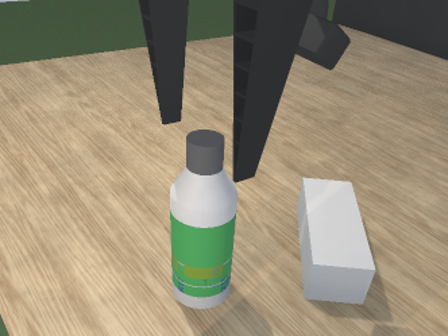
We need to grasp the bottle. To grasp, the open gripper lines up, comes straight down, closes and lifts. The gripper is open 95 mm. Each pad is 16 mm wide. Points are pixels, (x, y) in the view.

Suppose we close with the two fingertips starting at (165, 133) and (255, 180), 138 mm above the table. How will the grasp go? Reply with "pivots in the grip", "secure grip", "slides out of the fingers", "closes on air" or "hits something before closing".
secure grip
